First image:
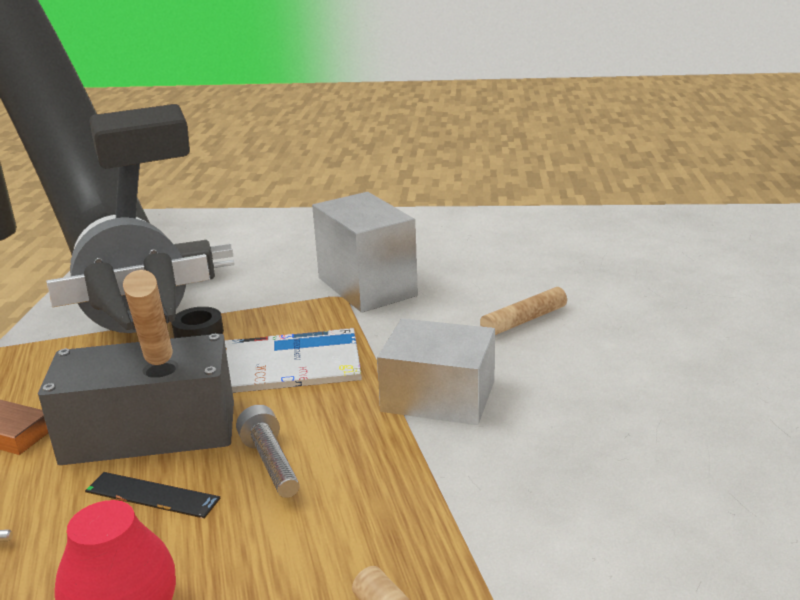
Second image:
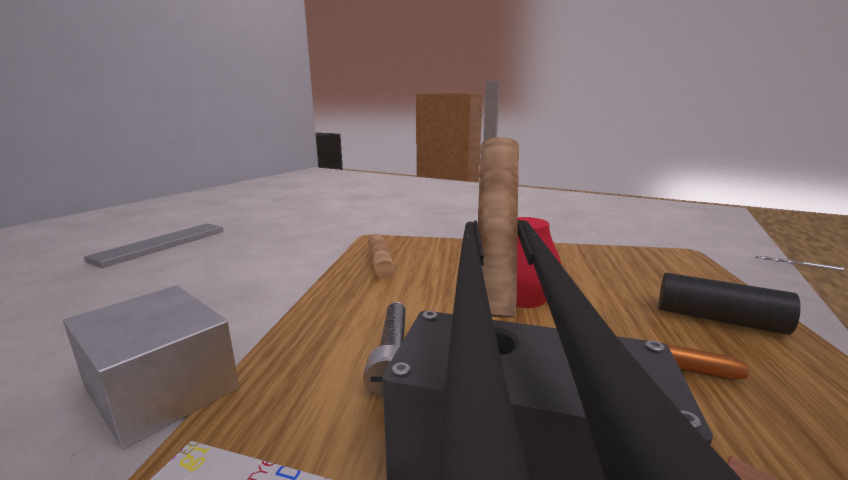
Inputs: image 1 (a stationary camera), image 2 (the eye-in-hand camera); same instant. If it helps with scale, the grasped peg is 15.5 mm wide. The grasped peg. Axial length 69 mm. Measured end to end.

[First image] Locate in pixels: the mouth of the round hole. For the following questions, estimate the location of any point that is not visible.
(160, 368)

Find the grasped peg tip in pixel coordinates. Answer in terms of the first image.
(157, 352)

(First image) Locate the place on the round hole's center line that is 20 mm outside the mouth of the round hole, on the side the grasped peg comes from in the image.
(154, 337)

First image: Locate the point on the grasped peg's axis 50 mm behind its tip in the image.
(145, 304)

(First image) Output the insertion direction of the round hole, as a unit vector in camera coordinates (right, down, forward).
[0.04, 0.89, 0.45]

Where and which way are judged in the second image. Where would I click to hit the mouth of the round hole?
(494, 339)

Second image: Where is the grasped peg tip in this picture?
(494, 315)

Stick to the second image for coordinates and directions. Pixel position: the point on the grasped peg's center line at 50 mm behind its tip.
(498, 190)

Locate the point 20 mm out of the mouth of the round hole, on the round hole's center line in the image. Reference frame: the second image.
(497, 292)

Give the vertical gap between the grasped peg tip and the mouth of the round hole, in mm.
10.3 mm

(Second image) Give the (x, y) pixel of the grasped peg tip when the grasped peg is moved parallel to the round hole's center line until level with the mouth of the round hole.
(493, 339)

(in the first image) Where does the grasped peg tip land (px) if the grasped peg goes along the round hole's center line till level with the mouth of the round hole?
(161, 368)

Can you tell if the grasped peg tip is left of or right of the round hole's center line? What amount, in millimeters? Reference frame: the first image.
Right, 0.3 mm

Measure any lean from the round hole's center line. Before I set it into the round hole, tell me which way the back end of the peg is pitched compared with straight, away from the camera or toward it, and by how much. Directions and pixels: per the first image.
Toward the camera by 32°

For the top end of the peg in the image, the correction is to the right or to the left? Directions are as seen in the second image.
right
